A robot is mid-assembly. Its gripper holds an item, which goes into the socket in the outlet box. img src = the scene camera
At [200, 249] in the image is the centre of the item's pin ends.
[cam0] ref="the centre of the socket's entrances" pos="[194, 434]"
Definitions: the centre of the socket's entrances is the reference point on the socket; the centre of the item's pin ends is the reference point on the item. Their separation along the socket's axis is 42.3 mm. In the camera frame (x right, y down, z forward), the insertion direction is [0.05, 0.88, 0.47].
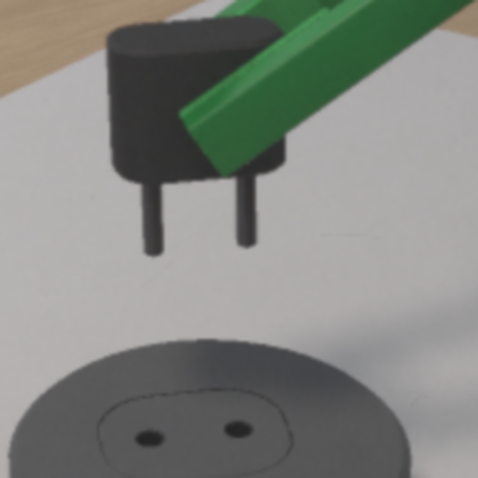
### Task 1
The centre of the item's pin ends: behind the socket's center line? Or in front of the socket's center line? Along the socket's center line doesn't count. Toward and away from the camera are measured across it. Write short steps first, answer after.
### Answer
Tip at [200, 249], socket at [194, 434]
Gap along the axis ≈ 42.3 mm
Pushed straight in, it lands at [202, 422]
Its miss has a component of 11.2 px away from the viewer
Scale that way ≈ 2.71 px/mm
Offset = 11.2 / 2.71 = 4.1 mm
Final answer: Behind
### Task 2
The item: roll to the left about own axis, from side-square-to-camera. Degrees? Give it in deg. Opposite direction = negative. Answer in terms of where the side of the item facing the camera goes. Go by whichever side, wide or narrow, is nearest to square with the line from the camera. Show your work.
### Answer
Across its tip, its midline runs from [143, 254] to [256, 244]
Square to the camera, that would run from [143, 251] to [258, 248]
So it's rolled about 10° to the right
Final answer: -10
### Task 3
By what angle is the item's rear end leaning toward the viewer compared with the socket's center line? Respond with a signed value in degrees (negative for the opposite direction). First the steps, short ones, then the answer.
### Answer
Tip at [200, 249]
30 mm back along its center line: [196, 107]
If it were straight, that would be at [198, 113]
The difference has a component of 7.1 px away from the viewer
At about 2.11 px/mm, that's 7.1 / 2.11 = 3.4 mm
Its rear end leans asin(3.4 / 30) = 7° that way, so its tip points toward the viewer
Final answer: -7
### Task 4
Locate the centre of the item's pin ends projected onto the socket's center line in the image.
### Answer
[191, 259]
